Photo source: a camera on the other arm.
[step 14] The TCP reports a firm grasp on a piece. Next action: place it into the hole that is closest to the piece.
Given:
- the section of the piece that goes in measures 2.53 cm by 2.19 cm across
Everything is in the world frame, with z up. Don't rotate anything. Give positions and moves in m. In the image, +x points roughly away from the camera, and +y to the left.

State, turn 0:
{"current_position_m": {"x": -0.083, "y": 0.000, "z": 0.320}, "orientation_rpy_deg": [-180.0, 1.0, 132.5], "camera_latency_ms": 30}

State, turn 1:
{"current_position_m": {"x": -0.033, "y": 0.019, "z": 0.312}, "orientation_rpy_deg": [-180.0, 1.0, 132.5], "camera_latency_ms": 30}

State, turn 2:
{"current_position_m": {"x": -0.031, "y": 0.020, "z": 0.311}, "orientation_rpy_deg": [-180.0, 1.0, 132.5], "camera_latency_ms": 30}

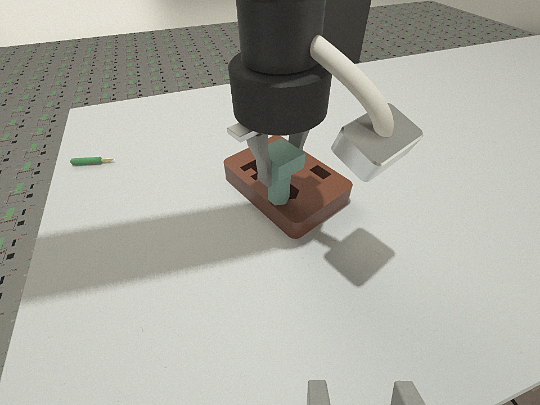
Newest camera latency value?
30 ms
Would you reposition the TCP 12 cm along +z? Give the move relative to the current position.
{"x": 0.000, "y": 0.000, "z": 0.120}
